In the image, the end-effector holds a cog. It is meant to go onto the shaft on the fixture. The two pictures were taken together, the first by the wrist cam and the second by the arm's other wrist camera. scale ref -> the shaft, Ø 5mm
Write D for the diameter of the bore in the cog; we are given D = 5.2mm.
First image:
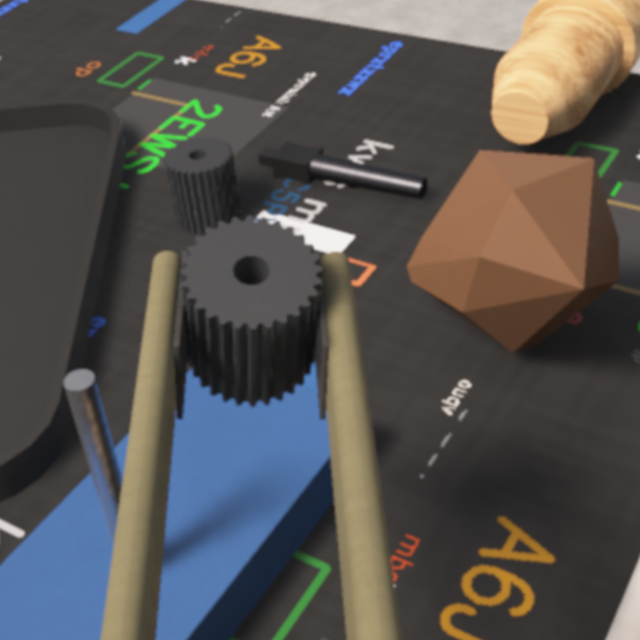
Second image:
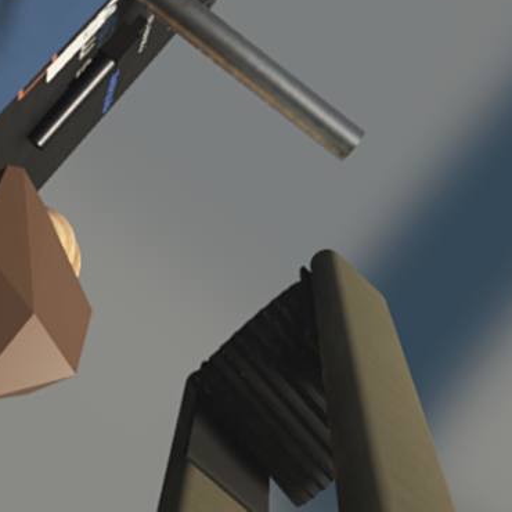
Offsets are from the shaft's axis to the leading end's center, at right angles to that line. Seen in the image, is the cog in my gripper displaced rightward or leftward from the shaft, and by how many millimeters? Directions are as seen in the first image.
Rightward, 27.6 mm
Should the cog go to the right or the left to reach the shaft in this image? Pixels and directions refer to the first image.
The left
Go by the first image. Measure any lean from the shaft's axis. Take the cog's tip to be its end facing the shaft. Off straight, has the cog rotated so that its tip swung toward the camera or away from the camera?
Away from the camera
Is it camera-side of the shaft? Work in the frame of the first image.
Yes.
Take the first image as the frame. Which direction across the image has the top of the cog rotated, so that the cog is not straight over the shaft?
Right
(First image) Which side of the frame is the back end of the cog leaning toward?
Right
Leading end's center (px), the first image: (251, 351)
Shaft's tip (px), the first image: (79, 379)
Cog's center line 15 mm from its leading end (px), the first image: (251, 295)
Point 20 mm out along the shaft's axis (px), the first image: (50, 283)
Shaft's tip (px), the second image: (353, 146)
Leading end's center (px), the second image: (245, 331)
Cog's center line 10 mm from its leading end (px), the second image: (295, 387)
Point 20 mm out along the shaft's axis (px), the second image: (471, 239)
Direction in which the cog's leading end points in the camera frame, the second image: [-0.67, -0.72, 0.19]
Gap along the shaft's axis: 4.2 mm
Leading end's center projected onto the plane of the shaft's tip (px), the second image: (220, 312)
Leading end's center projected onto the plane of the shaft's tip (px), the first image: (254, 371)
